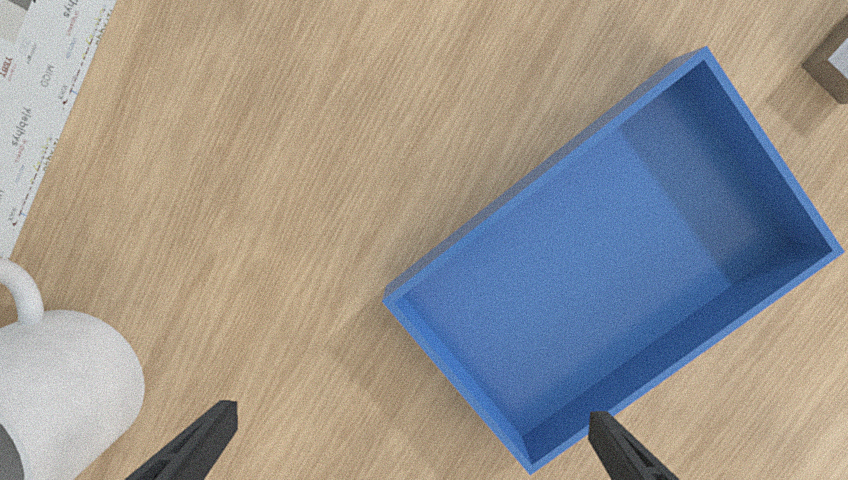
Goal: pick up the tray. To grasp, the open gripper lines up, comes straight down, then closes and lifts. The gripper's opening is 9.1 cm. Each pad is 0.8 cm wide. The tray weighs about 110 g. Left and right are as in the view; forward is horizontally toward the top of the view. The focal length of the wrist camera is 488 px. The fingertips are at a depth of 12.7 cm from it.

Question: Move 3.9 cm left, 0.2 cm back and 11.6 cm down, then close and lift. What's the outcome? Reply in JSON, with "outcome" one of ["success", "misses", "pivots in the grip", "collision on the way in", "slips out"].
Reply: {"outcome": "success"}

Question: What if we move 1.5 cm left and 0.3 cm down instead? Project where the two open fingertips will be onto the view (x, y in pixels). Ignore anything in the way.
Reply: (184, 409) and (527, 419)

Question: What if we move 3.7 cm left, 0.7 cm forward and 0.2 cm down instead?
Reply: (97, 386) and (448, 396)
